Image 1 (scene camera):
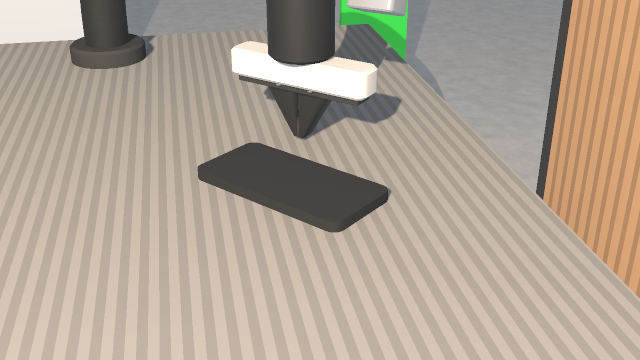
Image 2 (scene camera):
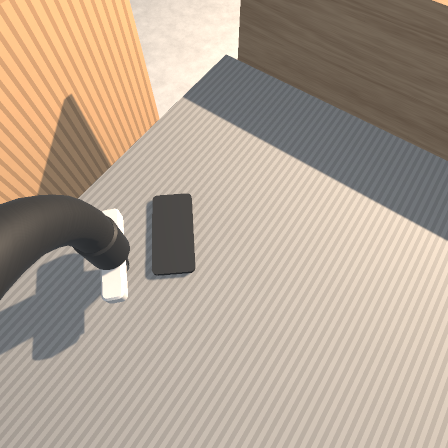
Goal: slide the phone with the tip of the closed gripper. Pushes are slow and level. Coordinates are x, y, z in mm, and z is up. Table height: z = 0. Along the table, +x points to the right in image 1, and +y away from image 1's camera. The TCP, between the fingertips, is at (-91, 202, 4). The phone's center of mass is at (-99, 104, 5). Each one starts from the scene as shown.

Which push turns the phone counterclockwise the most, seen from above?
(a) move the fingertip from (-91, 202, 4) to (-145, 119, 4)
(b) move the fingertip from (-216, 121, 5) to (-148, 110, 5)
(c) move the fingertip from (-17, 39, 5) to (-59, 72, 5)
(a)

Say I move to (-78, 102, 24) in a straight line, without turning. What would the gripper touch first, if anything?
Nothing

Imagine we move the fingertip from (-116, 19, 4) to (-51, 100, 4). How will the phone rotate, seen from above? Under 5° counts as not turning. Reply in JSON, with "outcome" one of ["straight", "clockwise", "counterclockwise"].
{"outcome": "counterclockwise"}

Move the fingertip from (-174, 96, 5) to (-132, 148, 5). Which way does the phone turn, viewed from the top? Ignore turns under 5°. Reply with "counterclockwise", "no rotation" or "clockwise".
clockwise

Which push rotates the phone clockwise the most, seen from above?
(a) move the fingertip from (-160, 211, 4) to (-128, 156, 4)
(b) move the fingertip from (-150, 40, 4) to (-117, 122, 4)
(b)

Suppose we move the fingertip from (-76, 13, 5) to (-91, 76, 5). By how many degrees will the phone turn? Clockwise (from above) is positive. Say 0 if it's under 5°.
-14

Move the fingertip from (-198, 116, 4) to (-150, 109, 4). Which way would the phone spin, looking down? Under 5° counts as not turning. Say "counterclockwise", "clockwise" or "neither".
clockwise

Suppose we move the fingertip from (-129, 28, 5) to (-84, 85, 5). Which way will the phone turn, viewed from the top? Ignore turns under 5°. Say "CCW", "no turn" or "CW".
CCW

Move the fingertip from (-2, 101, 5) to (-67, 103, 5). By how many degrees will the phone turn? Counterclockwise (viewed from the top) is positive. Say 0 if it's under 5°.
-14

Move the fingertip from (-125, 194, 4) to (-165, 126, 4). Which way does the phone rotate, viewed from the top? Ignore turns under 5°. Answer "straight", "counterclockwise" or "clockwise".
counterclockwise

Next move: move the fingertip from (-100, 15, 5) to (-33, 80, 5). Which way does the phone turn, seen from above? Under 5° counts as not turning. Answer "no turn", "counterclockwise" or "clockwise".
counterclockwise

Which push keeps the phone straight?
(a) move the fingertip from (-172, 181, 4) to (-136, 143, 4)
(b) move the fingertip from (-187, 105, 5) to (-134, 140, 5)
(a)

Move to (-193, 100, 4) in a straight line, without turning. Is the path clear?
No
